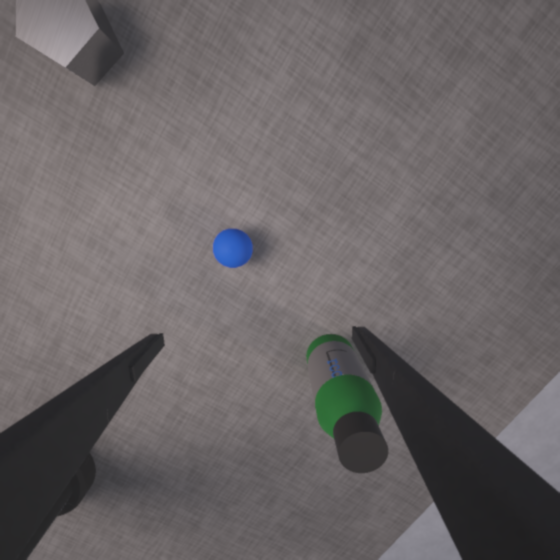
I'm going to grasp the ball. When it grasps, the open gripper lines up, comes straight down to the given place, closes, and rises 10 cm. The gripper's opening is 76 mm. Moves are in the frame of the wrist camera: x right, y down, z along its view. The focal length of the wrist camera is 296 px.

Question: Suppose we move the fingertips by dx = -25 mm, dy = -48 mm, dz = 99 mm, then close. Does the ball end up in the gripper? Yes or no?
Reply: No

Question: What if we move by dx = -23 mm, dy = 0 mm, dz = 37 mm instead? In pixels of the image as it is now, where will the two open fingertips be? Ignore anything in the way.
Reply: (148, 325) and (291, 320)

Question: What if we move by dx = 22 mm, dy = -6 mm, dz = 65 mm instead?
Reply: (240, 307) and (361, 303)

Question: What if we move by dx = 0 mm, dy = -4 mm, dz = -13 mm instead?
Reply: (150, 335) and (360, 328)

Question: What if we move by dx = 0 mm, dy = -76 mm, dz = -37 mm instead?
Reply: (113, 96) and (383, 86)

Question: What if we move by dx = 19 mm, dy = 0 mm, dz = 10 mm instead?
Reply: (215, 334) and (388, 328)

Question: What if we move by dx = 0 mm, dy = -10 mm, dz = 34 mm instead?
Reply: (190, 306) and (335, 301)

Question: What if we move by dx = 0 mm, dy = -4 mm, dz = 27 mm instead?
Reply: (185, 319) and (338, 314)

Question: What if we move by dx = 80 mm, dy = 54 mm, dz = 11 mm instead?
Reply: (354, 454) and (526, 449)
